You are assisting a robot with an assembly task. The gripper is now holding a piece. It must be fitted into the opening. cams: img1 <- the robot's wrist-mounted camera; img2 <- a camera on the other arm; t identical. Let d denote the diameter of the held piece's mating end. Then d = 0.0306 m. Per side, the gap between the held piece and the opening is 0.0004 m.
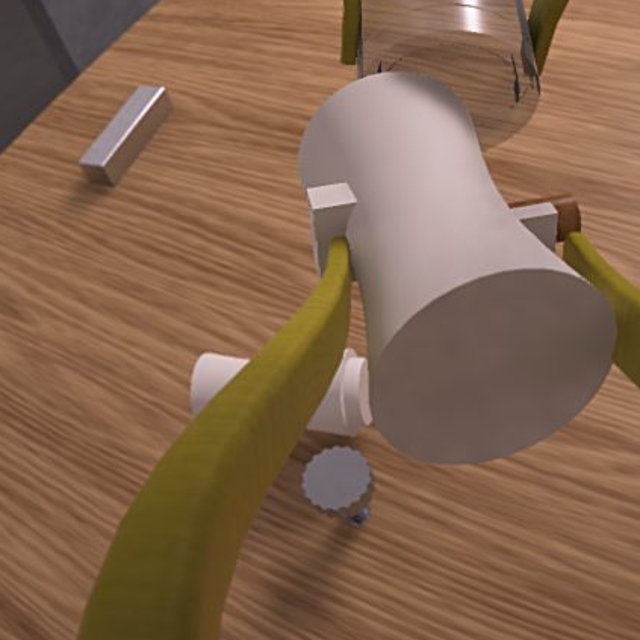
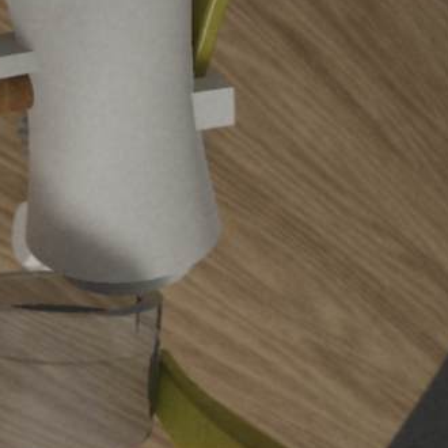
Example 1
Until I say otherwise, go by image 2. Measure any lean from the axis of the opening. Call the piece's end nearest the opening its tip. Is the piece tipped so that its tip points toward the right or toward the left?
Its tip points toward the right.

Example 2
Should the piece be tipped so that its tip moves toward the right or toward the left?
Its tip should move toward the left.

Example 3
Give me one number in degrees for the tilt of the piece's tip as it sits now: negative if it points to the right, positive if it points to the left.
-7°

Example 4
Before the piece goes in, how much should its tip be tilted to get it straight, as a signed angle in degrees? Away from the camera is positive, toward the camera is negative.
-24°

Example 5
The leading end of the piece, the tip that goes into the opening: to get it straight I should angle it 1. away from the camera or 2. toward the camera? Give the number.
2

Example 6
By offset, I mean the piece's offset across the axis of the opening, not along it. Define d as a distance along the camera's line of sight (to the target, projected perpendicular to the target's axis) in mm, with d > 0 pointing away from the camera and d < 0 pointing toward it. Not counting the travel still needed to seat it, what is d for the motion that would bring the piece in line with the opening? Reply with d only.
-11

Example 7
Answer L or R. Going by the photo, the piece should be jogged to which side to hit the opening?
L

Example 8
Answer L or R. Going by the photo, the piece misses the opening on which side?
R

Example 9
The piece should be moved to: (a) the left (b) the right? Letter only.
a
